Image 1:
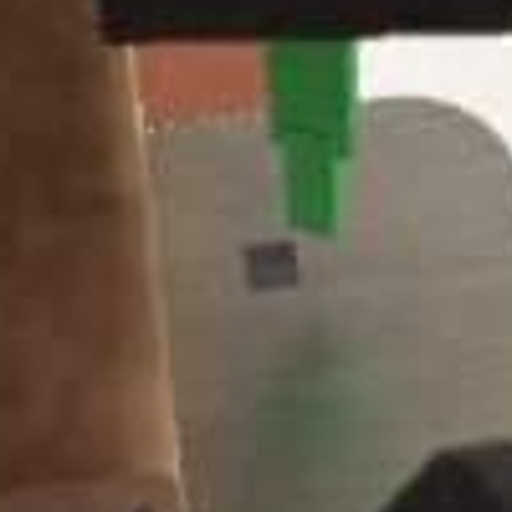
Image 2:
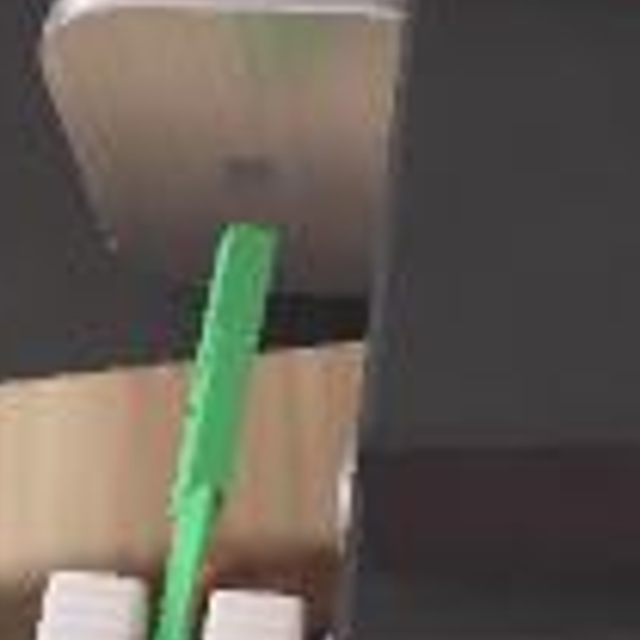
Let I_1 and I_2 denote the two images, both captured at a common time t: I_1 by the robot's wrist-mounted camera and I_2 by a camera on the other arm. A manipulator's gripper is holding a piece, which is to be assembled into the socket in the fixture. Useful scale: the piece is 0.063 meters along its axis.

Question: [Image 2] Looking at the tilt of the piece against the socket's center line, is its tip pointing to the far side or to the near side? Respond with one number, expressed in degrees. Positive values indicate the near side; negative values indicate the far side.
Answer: 0
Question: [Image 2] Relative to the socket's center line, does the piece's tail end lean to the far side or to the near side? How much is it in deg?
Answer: 0°
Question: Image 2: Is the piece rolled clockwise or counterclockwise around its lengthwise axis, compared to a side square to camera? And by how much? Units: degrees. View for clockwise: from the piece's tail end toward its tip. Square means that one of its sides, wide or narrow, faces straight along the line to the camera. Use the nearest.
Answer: Hard to tell from this view: probably between 23° clockwise and 36° counterclockwise. A closer look or another angle would help.
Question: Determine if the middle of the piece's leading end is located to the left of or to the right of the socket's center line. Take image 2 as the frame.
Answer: Right
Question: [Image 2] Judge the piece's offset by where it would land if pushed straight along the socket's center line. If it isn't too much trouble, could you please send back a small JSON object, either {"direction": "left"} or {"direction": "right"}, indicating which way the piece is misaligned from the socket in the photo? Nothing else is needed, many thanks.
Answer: {"direction": "right"}
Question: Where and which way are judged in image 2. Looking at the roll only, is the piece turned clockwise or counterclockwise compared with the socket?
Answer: Clockwise
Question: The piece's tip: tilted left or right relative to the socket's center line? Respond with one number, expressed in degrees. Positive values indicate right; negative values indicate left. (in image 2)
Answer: 0
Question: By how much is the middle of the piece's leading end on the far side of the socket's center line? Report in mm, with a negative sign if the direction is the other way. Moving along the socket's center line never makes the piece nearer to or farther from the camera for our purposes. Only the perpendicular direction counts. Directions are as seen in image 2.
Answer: -5
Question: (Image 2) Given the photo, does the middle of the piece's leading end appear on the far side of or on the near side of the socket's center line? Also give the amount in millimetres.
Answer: 5 mm to the near side
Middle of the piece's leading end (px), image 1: (317, 214)
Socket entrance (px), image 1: (271, 266)
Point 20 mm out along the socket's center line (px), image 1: (263, 142)
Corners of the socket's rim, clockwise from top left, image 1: (242, 247), (293, 239), (301, 285), (249, 293)
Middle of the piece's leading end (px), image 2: (248, 238)
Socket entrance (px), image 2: (252, 173)
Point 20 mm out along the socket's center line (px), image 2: (220, 340)
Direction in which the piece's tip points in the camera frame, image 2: [0.08, -0.82, 0.57]
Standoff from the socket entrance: 11 mm
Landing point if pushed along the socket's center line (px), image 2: (265, 149)
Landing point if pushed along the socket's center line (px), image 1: (319, 278)
